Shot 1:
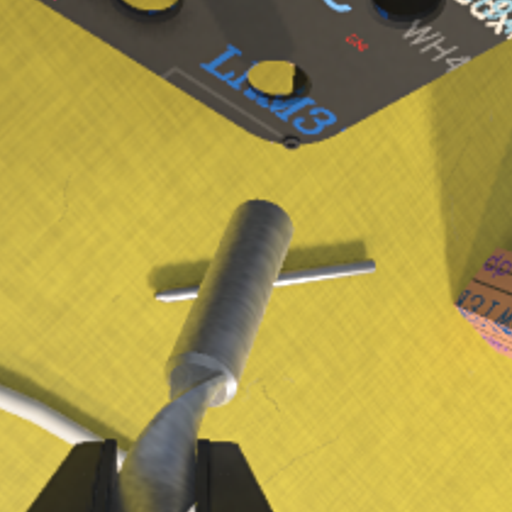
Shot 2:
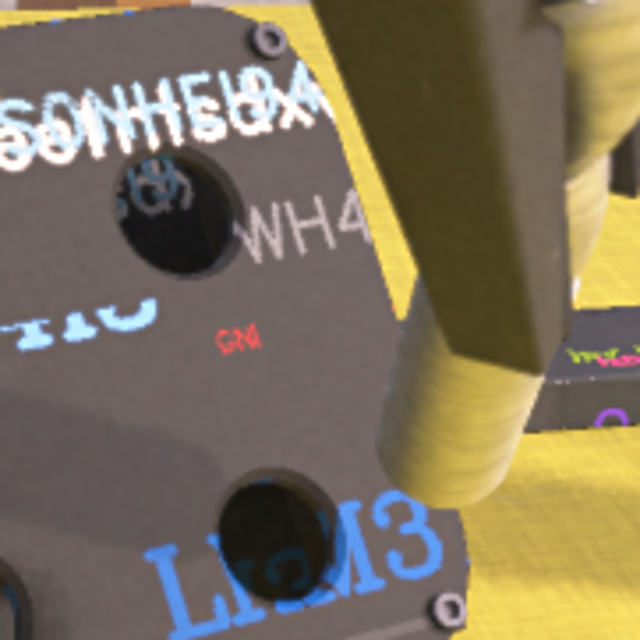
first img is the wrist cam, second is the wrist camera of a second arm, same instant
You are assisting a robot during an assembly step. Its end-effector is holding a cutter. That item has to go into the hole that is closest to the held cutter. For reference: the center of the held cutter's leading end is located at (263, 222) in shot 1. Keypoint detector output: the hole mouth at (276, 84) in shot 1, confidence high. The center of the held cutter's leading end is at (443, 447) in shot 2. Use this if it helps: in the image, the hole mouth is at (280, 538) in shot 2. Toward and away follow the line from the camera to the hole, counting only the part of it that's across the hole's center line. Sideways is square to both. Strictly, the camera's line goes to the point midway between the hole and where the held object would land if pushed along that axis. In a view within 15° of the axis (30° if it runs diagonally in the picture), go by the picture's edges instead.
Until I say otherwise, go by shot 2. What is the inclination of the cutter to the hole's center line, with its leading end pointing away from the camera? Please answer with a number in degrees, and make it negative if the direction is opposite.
19
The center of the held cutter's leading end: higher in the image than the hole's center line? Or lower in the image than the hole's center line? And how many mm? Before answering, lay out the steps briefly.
Leading end at (443, 447), hole at (280, 538)
Gap along the axis ≈ 34.6 mm
Pushed straight in, it lands at (281, 537)
Its miss has a component of 0.4 px up in the image
Scale that way ≈ 9.88 px/mm
Offset = 0.4 / 9.88 = 0.0 mm
So: 0.0 mm
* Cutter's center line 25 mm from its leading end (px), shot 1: (231, 302)
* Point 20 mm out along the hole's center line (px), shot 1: (268, 161)
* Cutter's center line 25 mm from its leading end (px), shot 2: (472, 355)
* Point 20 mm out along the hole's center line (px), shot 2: (370, 488)
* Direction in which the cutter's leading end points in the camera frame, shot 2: [-0.19, 0.32, 0.93]
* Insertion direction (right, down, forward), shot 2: [-0.55, 0.27, 0.79]
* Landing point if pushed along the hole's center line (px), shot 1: (276, 84)
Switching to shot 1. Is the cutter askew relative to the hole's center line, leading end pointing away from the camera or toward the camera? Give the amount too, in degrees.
Away, 20°
